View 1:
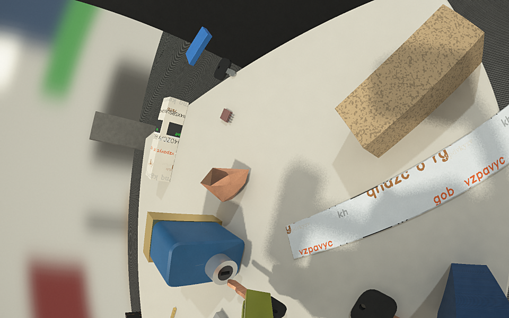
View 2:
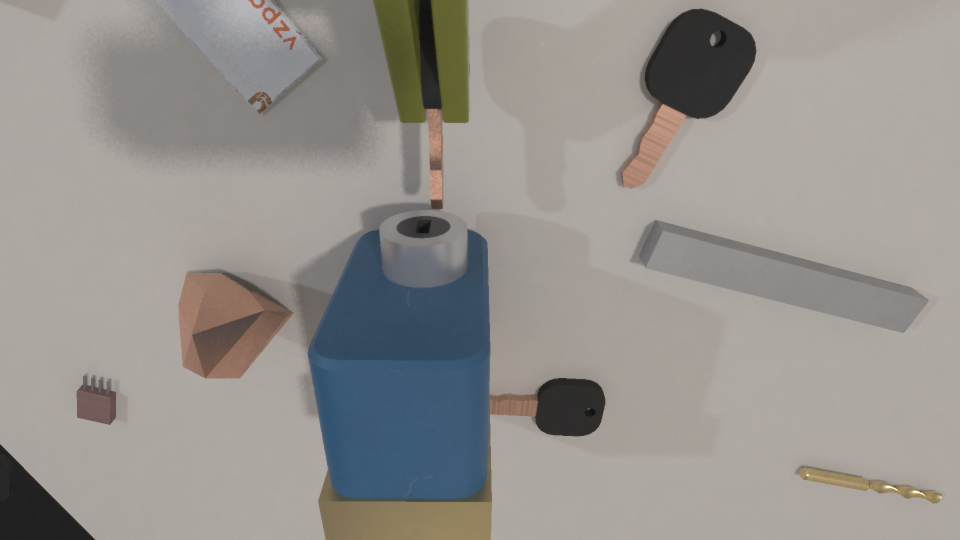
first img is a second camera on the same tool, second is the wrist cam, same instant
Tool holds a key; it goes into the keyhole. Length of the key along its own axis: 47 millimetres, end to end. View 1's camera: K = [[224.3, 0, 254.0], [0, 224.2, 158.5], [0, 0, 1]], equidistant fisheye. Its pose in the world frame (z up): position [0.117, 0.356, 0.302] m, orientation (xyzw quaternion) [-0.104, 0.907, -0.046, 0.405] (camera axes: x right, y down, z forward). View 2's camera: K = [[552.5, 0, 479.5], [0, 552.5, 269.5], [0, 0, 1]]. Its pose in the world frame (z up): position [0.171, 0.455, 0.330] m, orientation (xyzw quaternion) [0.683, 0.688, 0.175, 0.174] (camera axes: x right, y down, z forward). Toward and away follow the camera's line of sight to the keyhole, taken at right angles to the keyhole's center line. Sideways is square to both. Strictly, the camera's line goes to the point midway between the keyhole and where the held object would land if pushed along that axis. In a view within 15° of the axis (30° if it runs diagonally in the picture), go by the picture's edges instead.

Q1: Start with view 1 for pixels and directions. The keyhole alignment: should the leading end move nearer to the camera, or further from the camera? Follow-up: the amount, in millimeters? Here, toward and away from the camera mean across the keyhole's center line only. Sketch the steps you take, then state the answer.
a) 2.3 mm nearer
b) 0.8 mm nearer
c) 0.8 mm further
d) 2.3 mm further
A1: View 1: leading end at (228, 280), keyhole at (225, 273)
View 2: leading end at (437, 207), keyhole at (423, 226)
Let g be the gap along the axis, d the offset away from view 1's camera, and s the offset to the right in view 1
s ≈ -2.8 mm
In view 1 it looks 5.5 mm out along the axis: 0.76 g + 0.65 d + 0.01 s = 5.5
In view 2 it looks 3.6 mm across the axis (right is positive): 0.74 d - 0.67 s = 3.6
Solving: g = 5.3 mm, d = 2.3 mm
Answer: a
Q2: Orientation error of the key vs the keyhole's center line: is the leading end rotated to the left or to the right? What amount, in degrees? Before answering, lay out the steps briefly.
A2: Leading end at (228, 280)
30 mm back along its center line: (258, 303)
If it were straight, that would be at (256, 304)
The difference has a component of 2.5 px to the right
At about 1.52 px/mm, that's 2.5 / 1.52 = 1.6 mm
Its rear end leans asin(1.6 / 30) = 3° that way, so its leading end points to the left
Answer: 3° left
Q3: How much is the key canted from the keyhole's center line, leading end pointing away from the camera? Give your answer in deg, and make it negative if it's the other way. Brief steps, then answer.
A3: Leading end at (228, 280)
30 mm back along its center line: (258, 303)
If it were straight, that would be at (256, 304)
The difference has a component of 1.5 px further from the camera
At about 0.76 px/mm, that's 1.5 / 0.76 = 2.0 mm
Its rear end leans asin(2.0 / 30) = 4° that way, so its leading end points nearer to the camera
Answer: -4
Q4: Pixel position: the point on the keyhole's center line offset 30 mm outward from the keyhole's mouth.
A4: (252, 295)
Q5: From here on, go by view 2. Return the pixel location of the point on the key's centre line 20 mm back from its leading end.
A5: (435, 123)
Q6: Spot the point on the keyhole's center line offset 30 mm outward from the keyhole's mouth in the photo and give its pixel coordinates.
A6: (417, 103)
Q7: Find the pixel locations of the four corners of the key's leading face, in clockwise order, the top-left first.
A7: (432, 206), (443, 206), (442, 208), (431, 208)
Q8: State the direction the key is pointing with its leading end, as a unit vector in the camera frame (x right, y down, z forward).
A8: [-0.01, 0.92, 0.40]
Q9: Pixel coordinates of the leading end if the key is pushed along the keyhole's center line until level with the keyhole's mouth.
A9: (438, 227)
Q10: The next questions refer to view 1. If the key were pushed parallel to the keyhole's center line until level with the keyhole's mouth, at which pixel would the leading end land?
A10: (224, 277)
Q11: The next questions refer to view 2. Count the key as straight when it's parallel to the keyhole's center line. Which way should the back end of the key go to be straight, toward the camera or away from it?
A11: Toward the camera, by 5°.
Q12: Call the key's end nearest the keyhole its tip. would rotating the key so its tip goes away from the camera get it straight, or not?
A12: yes
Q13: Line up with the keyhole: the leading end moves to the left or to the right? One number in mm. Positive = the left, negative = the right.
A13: 3.6
